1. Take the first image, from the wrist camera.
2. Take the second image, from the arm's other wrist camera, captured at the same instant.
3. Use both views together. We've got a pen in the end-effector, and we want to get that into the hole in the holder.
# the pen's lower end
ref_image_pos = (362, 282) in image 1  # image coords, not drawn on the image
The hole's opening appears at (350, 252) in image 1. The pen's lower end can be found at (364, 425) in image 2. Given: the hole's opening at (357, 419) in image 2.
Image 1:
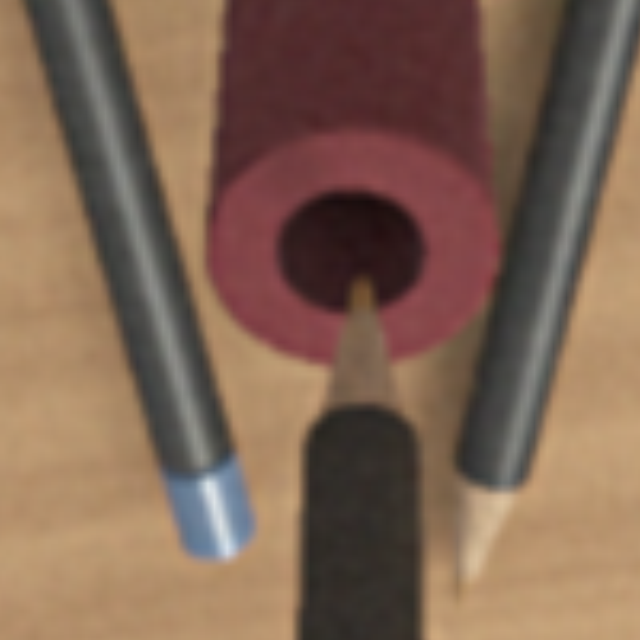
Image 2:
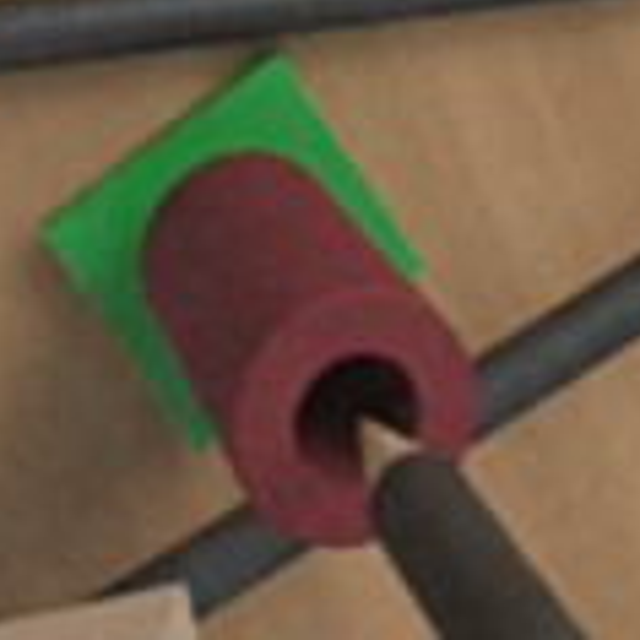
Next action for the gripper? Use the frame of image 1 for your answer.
It's lined up and straight, so slide it straight in.
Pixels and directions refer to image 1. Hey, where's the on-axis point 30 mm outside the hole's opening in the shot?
(349, 579)
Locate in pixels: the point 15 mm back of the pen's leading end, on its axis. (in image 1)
(361, 438)
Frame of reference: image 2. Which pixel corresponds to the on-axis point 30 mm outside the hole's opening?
(461, 568)
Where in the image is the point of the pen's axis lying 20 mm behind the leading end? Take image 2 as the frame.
(431, 522)
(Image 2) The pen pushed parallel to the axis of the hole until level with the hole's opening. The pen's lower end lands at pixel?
(354, 410)
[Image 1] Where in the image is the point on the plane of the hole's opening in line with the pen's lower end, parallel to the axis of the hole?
(362, 251)
